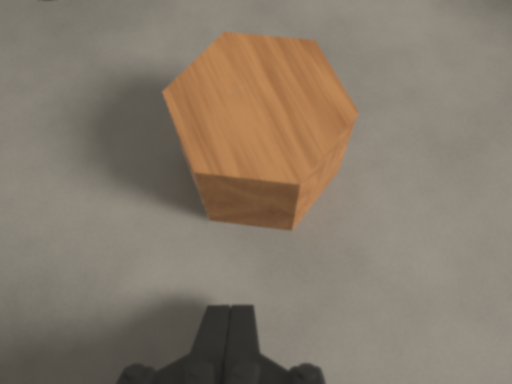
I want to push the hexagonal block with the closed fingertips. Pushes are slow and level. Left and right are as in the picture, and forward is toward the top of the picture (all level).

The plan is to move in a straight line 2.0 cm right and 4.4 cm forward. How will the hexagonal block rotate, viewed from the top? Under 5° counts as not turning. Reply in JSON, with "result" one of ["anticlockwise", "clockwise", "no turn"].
{"result": "anticlockwise"}

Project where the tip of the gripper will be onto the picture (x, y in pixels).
[291, 198]

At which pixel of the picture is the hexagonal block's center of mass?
[259, 135]

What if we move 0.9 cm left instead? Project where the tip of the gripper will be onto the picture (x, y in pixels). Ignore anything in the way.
[202, 328]

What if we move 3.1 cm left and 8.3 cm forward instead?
[157, 107]
